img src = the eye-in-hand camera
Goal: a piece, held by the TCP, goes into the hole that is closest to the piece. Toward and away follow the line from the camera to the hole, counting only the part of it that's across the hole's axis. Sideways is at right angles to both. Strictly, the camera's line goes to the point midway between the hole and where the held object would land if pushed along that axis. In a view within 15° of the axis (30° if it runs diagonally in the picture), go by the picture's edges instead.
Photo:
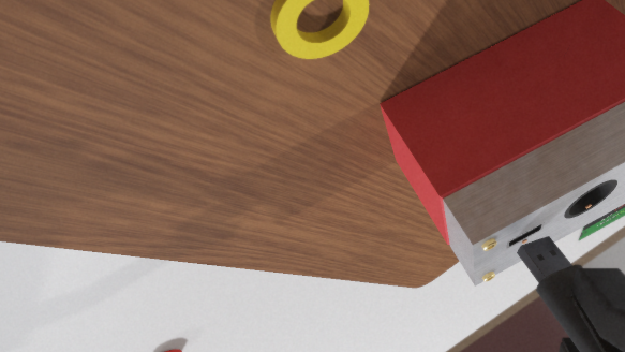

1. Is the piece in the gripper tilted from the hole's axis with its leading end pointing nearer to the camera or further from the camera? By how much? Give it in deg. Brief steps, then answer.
If it were straight, the piece would be seen about 76° from end-on
It's seen about 73° from end-on
Its back end leans 76 - 73 = 3° nearer to the camera, so its leading end points further from the camera
Final answer: 3° further
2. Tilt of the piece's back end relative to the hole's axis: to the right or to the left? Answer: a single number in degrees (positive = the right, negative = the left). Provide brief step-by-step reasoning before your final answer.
Leading end at (532, 244)
10 mm back along its center line: (553, 271)
If it were straight, that would be at (553, 271)
The difference has a component of 0.6 px to the right
At about 3.2 px/mm, that's 0.6 / 3.2 = 0.2 mm
Its back end leans asin(0.2 / 10) = 1° that way, so its leading end points to the left
Final answer: 1
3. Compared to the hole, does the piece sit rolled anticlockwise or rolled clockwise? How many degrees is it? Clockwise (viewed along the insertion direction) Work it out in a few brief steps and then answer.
Across its leading end, its midline runs from (518, 248) to (546, 239)
Matched to the hole, that would run from (516, 252) to (548, 235)
So it's rolled about 24° clockwise
Final answer: 24° clockwise
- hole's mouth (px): (525, 235)
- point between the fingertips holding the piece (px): (588, 317)
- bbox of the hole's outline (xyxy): [508, 223, 541, 246]
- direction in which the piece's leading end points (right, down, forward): [-0.37, -0.61, 0.70]
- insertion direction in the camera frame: [-0.38, -0.66, 0.65]
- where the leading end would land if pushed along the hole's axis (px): (525, 235)
